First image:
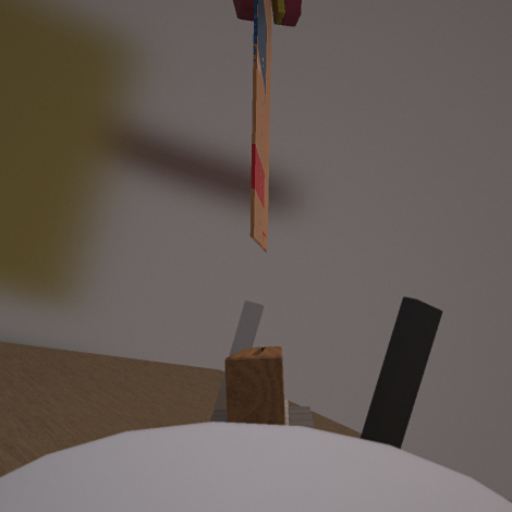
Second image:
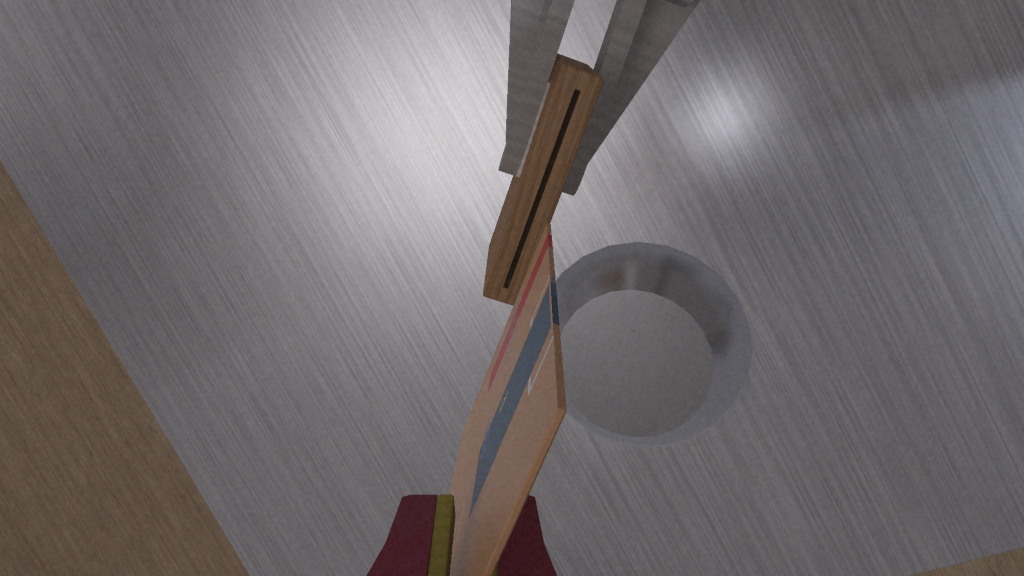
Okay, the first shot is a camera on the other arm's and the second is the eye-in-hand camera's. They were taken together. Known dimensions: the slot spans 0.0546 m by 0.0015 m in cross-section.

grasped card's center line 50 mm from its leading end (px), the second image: x=489, y=446
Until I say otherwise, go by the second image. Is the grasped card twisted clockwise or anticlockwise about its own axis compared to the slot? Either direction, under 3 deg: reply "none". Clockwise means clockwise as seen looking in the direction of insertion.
none
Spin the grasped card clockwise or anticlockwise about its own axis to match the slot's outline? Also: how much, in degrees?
anticlockwise, 2.0 deg
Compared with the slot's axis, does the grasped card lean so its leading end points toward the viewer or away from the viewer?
away
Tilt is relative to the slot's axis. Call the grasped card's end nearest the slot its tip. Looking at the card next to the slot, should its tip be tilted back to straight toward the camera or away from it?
Its tip should be tilted back toward the camera.
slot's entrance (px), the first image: x=260, y=350
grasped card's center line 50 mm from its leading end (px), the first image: x=263, y=68
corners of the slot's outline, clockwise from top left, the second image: x=573, y=92, x=579, y=94, x=509, y=286, x=503, y=284
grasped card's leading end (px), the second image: x=504, y=332
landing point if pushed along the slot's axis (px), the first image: x=264, y=347
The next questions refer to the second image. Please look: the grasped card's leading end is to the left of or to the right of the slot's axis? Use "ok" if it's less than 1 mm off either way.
left
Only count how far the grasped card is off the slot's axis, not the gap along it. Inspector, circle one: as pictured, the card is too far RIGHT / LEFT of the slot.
Left
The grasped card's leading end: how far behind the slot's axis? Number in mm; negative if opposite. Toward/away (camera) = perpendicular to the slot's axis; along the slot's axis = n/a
23.9
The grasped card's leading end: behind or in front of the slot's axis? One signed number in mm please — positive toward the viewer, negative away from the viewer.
-23.9
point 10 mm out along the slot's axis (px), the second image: x=540, y=205
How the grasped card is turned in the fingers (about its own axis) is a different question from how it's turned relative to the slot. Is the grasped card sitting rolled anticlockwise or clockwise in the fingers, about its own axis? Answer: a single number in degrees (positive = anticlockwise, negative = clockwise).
-21.1
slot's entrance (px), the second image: x=539, y=194
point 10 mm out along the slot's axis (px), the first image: x=258, y=309
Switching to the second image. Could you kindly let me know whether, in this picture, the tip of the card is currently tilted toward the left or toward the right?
The tip is tilted toward the right.
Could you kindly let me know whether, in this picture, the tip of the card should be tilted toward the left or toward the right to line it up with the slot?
The tip should be tilted toward the left.
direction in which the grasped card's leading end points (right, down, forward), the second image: [0.03, -0.30, 0.96]
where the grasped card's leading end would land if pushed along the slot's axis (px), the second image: x=507, y=282
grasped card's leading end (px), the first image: x=260, y=246
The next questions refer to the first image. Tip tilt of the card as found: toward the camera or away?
As found, the tip is tilted 5.4° away from the camera.
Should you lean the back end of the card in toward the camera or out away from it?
away
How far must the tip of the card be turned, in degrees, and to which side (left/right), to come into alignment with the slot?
3.3 degrees, right
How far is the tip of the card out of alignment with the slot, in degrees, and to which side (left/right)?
3.3 degrees, left
